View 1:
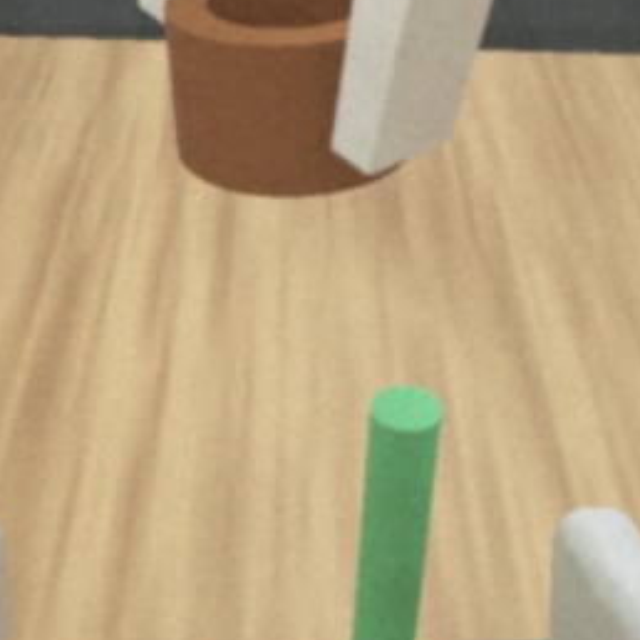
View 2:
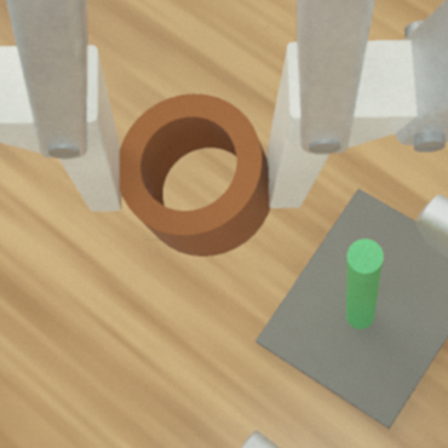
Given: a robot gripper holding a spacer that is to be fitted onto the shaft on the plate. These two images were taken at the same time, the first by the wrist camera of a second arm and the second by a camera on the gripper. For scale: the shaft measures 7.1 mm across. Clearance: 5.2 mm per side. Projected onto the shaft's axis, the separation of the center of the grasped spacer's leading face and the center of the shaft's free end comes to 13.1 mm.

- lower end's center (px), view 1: [296, 143]
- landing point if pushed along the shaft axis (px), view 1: [293, 246]
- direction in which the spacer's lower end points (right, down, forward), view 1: [0.04, 0.84, 0.54]
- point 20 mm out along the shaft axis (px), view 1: [423, 228]
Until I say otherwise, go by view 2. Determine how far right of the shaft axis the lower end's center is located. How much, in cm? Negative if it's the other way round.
-2.81
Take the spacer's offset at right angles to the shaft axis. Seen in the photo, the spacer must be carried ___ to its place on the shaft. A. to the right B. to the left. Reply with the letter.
A
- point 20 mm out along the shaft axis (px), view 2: [367, 225]
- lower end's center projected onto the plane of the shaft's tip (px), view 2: [215, 212]
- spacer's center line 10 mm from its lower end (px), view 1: [292, 57]
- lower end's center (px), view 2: [206, 190]
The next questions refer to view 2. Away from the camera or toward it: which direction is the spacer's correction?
Toward the camera.
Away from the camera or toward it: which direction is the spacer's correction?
Toward the camera.
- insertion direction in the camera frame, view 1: [-0.03, 0.83, 0.56]
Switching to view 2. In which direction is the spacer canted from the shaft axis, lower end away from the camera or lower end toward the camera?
away
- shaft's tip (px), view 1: [406, 407]
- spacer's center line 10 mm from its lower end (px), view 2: [195, 174]
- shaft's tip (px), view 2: [365, 256]
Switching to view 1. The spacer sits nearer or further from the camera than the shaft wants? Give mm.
Further, 29.0 mm.
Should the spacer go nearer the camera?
Yes
